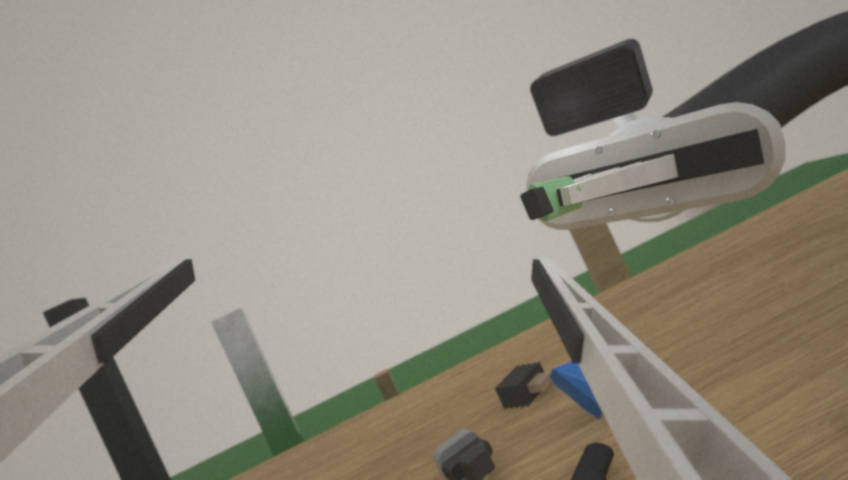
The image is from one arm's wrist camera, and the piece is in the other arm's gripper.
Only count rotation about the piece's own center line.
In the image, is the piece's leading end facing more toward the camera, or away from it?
Toward
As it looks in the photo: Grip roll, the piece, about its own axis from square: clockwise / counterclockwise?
Counterclockwise
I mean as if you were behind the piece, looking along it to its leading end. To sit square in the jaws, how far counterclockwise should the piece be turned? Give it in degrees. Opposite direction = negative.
11
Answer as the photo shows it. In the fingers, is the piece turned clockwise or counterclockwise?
Counterclockwise
